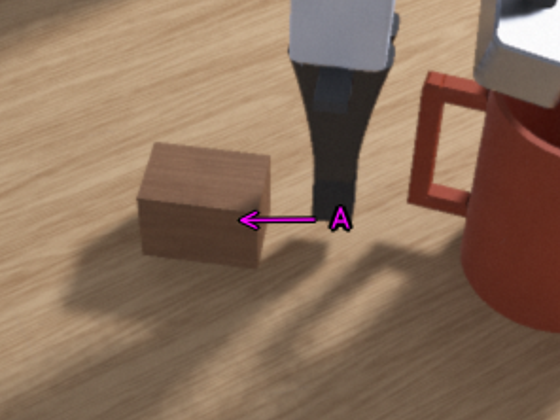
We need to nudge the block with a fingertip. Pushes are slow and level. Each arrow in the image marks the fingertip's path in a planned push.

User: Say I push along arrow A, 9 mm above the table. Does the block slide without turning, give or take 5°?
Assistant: Yes
